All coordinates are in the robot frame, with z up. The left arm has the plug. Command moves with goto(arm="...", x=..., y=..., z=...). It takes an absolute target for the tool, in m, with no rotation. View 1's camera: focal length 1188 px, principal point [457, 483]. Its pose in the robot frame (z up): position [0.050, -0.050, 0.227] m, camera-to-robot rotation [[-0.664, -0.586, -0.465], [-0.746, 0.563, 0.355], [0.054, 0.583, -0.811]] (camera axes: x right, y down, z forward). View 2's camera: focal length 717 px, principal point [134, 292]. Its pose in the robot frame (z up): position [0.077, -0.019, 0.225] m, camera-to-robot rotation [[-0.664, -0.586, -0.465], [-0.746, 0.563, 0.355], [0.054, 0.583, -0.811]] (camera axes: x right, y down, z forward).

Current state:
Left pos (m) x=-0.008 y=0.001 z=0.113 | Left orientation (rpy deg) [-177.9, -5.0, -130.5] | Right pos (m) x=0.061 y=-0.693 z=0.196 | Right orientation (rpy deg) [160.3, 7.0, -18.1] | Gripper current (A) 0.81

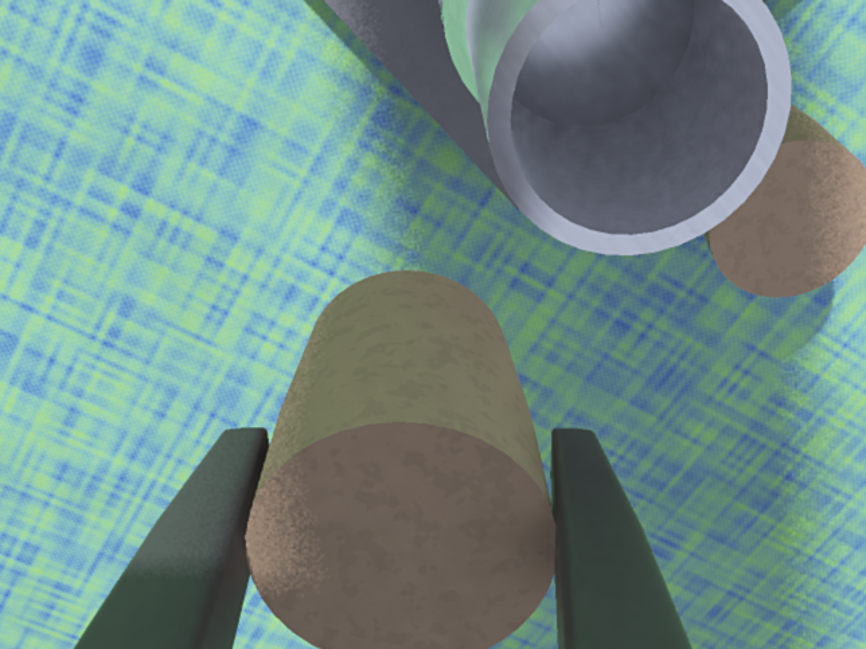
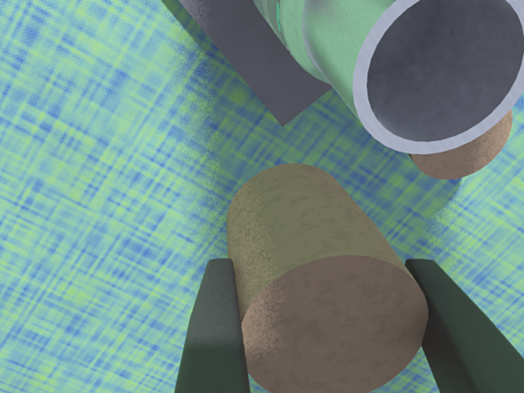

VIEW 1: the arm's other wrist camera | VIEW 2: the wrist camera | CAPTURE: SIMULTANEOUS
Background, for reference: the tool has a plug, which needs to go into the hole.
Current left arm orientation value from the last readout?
[-177.9, -5.0, -130.5]
